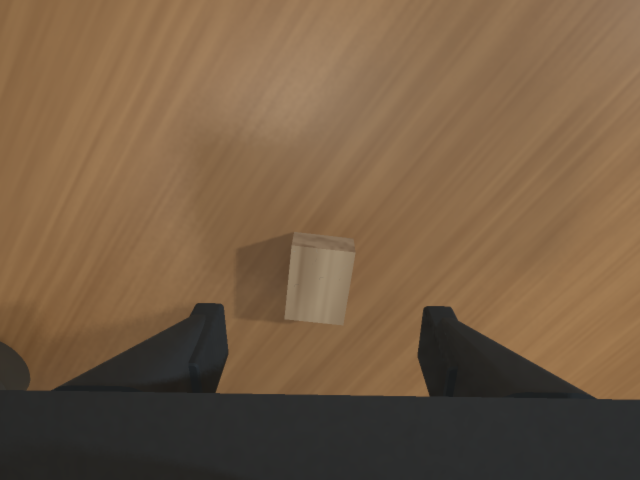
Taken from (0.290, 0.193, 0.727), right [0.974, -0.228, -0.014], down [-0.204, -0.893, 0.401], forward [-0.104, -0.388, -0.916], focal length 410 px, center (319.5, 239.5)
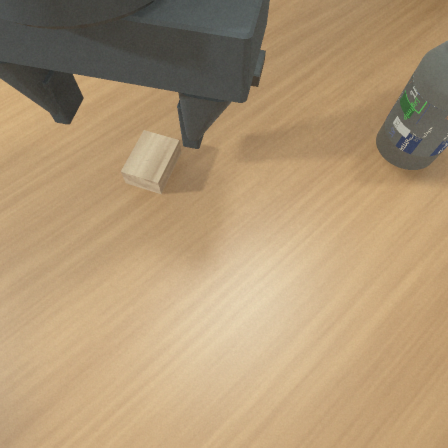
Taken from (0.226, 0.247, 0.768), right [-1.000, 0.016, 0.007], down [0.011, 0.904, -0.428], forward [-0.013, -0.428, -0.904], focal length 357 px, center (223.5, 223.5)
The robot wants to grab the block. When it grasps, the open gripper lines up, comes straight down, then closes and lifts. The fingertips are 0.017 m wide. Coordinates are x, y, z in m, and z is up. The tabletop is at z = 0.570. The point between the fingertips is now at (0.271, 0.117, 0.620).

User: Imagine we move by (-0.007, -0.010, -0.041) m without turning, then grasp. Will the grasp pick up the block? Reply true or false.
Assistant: true

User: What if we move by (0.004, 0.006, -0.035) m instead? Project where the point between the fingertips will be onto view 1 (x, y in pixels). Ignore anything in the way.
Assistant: (329, 262)

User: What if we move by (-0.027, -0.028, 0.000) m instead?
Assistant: (266, 410)

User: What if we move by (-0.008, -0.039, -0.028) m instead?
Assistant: (325, 369)

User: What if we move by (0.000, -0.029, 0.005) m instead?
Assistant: (342, 411)
